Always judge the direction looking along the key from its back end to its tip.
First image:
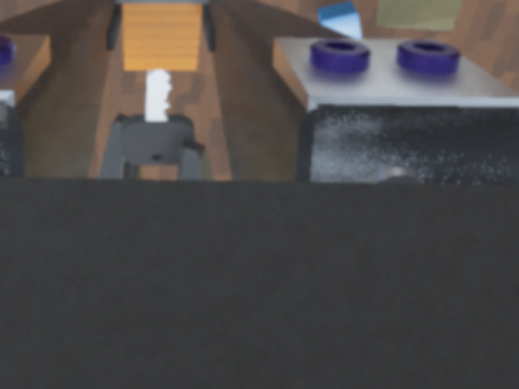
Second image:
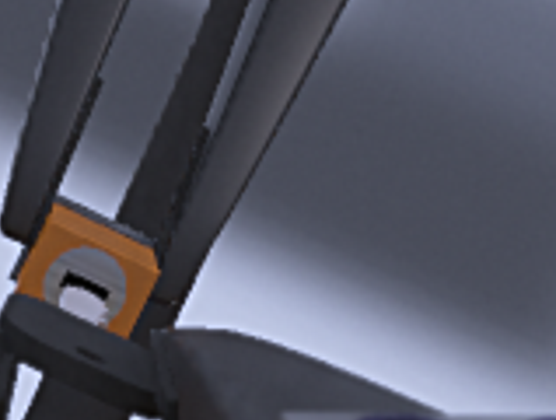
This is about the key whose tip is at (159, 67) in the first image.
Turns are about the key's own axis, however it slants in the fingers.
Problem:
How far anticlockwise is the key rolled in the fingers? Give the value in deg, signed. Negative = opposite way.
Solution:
-25.1
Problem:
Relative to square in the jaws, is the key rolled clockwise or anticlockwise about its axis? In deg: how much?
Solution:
Clockwise, 25.1°
